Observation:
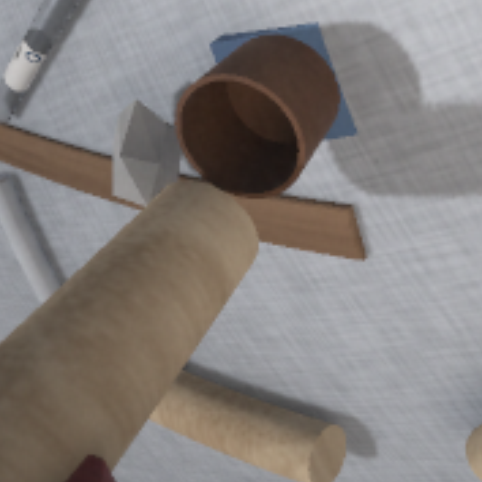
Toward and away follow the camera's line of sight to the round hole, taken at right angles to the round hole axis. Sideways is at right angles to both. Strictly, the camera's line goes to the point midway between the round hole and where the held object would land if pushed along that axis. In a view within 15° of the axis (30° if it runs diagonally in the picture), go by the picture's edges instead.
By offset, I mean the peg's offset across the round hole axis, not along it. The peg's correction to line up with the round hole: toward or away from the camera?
Toward
